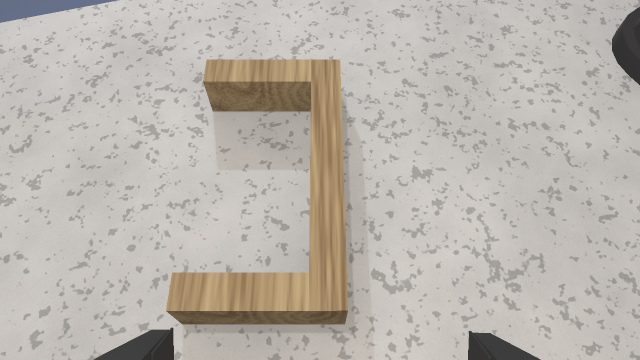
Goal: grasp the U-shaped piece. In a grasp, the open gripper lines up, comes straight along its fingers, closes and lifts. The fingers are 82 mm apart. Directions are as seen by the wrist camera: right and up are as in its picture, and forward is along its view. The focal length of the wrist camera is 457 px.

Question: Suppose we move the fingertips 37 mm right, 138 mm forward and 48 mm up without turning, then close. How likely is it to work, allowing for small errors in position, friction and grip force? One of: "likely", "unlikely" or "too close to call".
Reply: too close to call

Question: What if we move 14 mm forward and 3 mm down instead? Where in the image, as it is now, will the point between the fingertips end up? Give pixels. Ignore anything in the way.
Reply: [320, 340]

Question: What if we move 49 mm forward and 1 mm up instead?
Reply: [321, 299]

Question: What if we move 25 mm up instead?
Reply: [320, 257]

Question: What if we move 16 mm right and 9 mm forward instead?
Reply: [375, 336]

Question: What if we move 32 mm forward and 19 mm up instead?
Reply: [319, 259]

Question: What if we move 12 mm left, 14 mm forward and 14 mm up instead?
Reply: [282, 285]
